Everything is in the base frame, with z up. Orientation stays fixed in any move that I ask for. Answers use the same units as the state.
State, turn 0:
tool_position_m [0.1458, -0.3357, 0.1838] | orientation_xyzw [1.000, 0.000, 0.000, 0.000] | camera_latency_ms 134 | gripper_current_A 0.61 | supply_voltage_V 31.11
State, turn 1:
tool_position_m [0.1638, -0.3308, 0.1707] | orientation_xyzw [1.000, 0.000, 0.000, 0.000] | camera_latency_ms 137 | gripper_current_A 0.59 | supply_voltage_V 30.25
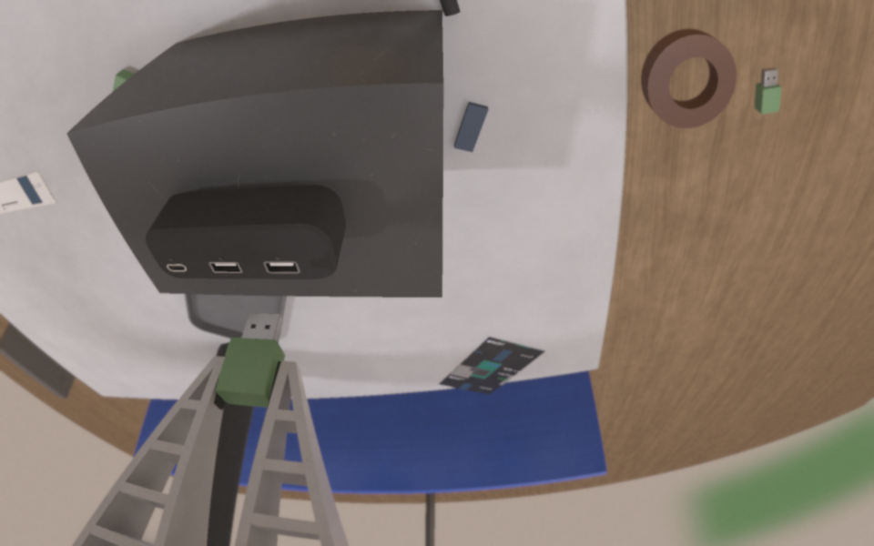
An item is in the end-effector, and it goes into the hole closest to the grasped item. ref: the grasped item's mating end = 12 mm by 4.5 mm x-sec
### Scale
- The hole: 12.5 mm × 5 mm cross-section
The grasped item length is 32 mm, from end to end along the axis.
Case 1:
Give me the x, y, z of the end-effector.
[0.1638, -0.3308, 0.1707]
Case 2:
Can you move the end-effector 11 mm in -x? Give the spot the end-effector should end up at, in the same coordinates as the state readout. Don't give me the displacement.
[0.1528, -0.3308, 0.1707]
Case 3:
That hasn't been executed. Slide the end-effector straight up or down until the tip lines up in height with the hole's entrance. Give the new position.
[0.1638, -0.3308, 0.1476]
